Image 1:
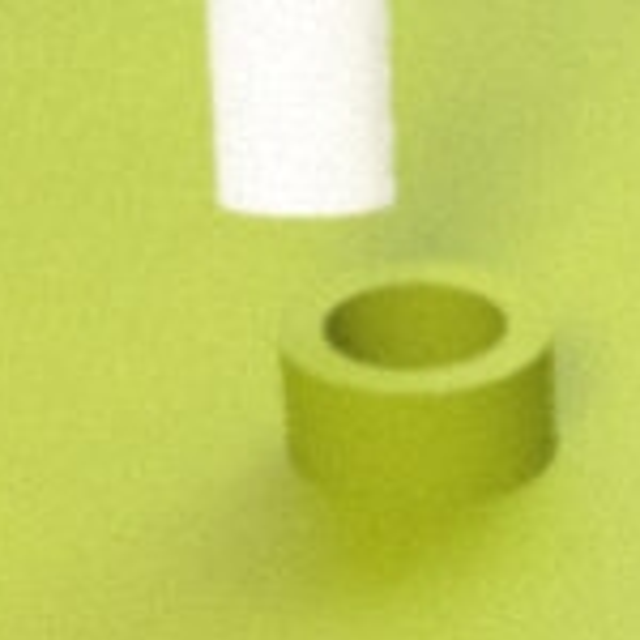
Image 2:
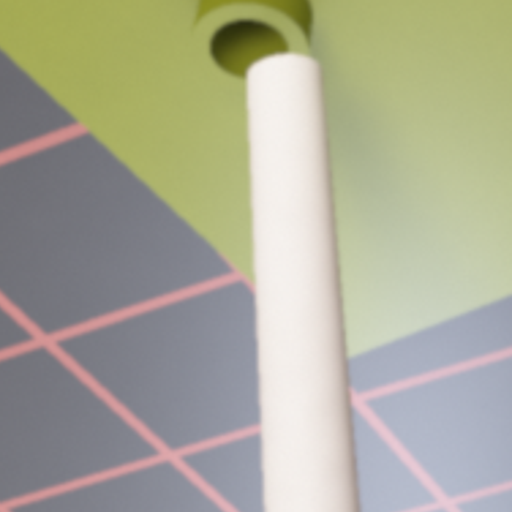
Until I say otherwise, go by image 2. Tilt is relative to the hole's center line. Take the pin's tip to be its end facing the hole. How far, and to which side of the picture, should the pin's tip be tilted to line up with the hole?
11° to the right
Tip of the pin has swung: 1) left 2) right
1
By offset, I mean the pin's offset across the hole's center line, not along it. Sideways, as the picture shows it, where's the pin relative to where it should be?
Too far right
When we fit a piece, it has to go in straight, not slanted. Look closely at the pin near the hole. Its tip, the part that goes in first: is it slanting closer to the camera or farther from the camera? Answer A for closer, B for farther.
A
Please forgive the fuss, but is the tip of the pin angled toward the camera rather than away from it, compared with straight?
Yes
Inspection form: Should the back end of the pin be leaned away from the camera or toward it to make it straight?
The back end should be leaned 15° toward the camera.
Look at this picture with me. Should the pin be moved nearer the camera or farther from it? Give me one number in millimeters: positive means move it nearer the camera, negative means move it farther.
-2.2 mm
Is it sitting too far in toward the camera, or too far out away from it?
Too far in toward the camera
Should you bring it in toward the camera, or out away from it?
Out away from it
